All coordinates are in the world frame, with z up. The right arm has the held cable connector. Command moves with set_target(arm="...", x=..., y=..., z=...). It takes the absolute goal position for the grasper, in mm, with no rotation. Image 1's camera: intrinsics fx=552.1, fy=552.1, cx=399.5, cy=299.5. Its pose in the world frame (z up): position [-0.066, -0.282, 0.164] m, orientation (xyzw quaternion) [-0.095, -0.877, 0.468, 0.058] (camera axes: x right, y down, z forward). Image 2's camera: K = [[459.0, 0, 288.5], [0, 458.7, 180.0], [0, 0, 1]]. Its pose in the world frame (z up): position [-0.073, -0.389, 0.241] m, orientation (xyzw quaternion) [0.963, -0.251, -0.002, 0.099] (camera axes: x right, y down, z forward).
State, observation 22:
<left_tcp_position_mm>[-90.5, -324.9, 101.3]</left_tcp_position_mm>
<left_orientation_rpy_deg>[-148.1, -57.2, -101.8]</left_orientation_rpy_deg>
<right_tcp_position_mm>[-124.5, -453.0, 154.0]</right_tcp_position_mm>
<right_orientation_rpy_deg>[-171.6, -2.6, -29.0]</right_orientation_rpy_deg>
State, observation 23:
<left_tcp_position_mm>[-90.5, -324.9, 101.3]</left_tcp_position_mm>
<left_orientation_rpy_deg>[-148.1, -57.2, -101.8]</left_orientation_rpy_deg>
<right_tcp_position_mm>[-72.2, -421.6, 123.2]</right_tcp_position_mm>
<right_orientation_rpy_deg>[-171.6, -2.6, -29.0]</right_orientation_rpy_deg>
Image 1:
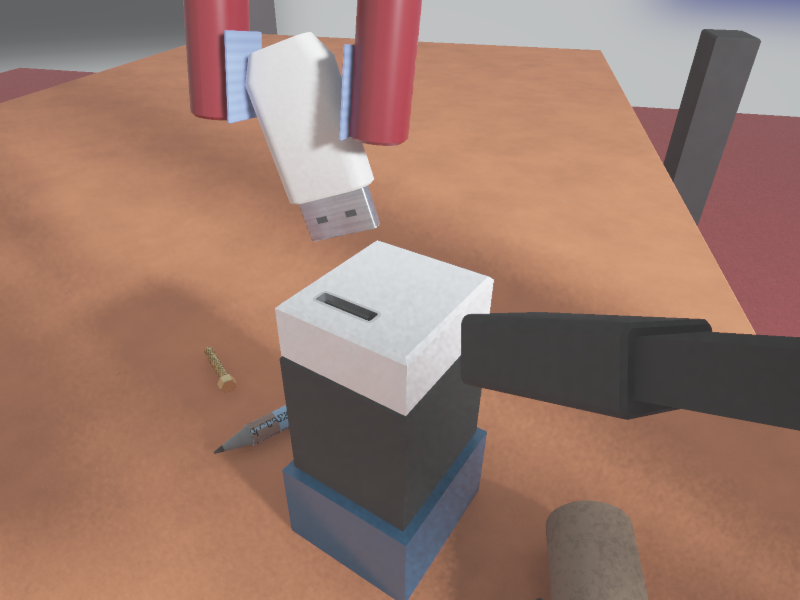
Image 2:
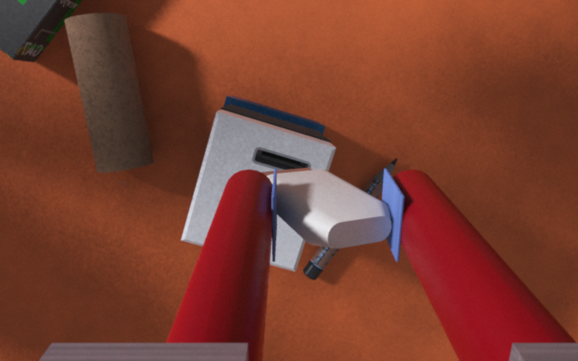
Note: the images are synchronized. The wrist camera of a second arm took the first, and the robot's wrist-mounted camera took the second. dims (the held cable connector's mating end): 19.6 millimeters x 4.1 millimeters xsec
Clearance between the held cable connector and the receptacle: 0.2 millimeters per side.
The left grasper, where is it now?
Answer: [-90.5, -324.9, 101.3]

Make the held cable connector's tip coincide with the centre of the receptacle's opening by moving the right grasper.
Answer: set_target(arm="right", x=-71.3, y=-421.3, z=99.7)
